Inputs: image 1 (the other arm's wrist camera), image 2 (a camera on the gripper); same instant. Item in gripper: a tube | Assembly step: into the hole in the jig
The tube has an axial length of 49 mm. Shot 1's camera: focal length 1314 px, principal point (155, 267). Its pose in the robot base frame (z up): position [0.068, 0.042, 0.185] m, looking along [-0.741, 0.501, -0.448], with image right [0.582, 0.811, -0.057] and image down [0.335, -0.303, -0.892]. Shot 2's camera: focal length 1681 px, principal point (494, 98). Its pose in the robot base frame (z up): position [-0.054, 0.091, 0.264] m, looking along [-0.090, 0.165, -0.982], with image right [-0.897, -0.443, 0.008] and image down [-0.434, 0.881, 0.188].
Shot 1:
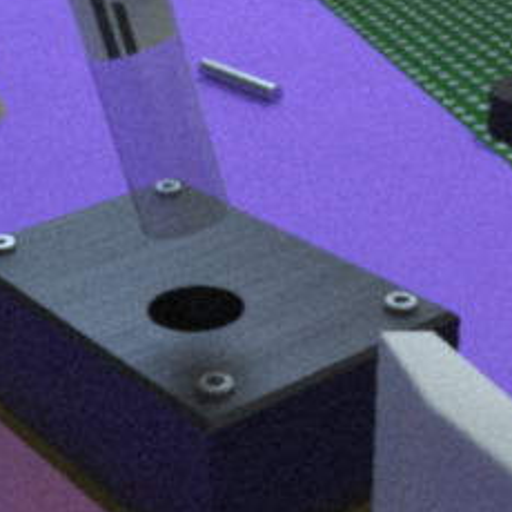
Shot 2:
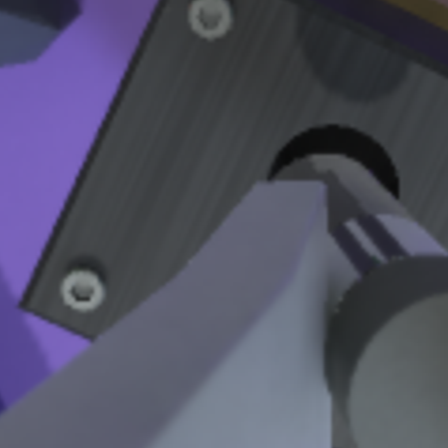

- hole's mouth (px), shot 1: (195, 308)
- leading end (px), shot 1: (188, 222)
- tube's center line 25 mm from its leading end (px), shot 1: (130, 38)
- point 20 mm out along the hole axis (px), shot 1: (189, 171)
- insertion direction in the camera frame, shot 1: [0.06, 0.89, 0.45]
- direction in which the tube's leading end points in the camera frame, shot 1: [0.29, 0.90, 0.31]
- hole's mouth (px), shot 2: (333, 190)
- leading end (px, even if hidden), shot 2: (321, 214)
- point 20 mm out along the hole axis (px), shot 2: (313, 244)
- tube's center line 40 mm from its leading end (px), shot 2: (423, 352)
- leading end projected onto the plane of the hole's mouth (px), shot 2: (333, 180)
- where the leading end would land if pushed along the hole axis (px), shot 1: (192, 311)
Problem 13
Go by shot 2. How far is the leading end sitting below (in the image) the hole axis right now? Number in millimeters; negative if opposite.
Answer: -0.9
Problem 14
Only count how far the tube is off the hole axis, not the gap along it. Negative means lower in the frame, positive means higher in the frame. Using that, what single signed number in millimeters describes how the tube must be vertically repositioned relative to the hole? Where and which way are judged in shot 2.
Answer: -0.9 mm
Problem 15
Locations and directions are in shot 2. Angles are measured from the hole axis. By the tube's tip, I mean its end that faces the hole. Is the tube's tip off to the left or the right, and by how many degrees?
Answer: The left, 16°
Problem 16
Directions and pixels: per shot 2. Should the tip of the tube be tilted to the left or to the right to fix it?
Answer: The tip should be tilted to the right.
